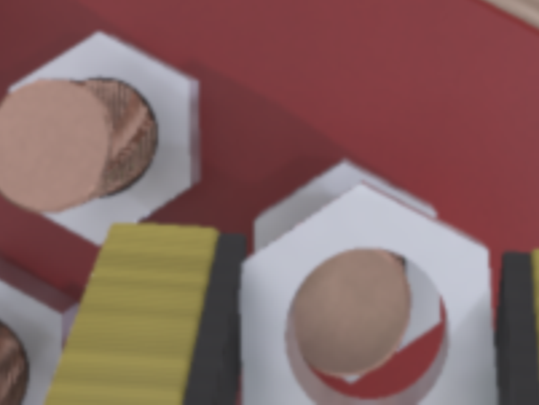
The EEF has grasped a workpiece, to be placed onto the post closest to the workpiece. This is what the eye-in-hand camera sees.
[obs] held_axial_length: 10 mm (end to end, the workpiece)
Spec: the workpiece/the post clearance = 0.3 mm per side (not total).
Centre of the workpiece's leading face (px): (369, 318)
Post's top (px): (344, 307)
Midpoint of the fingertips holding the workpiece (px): (370, 302)
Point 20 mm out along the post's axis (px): (342, 345)

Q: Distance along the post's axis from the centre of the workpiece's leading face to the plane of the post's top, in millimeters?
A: Hard to tell from nearly end-on: probably 3 to 18 mm. A look from the side would settle it.
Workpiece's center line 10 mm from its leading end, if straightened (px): (370, 337)
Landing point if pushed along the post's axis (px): (369, 306)

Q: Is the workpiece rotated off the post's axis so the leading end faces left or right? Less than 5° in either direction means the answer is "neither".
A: neither

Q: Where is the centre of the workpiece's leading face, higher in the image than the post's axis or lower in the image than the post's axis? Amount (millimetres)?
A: 0.0 mm

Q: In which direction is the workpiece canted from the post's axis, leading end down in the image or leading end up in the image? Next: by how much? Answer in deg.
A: Down, 2°
